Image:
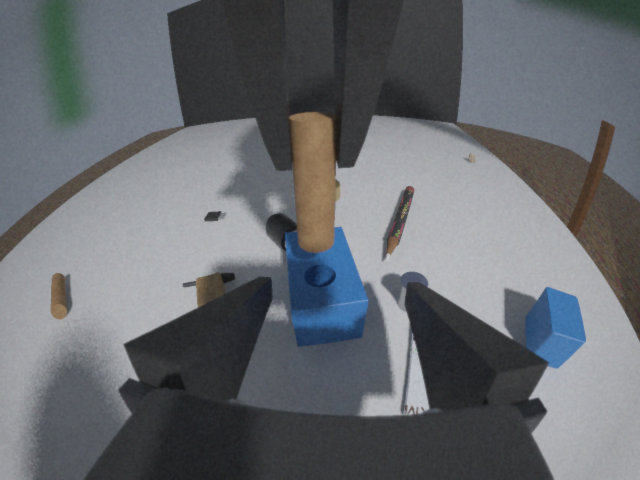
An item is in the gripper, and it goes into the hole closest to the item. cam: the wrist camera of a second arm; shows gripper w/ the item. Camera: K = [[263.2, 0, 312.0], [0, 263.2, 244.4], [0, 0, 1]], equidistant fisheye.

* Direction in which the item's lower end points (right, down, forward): [0.03, 0.77, 0.64]
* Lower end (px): [316, 240]
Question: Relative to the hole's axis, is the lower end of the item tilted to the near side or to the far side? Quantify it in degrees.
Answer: 1.8 deg to the far side
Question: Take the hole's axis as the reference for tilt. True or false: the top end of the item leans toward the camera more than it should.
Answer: True
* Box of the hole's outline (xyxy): [303, 264, 336, 287]
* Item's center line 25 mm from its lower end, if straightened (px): [313, 192]
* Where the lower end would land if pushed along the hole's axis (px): [318, 278]
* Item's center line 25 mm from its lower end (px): [314, 192]
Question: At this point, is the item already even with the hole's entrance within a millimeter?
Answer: No
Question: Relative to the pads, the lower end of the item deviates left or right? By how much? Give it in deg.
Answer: 0.0 deg
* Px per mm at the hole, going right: 1.9
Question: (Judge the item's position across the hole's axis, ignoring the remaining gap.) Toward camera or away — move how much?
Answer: 2.0 mm away from the camera.
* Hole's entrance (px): [319, 275]
